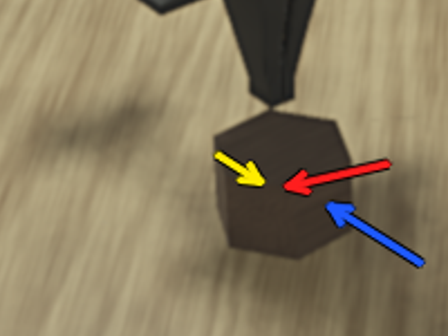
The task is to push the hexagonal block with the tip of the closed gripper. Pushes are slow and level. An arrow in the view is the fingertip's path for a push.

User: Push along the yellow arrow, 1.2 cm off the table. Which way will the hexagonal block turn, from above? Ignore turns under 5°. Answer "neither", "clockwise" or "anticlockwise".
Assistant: neither
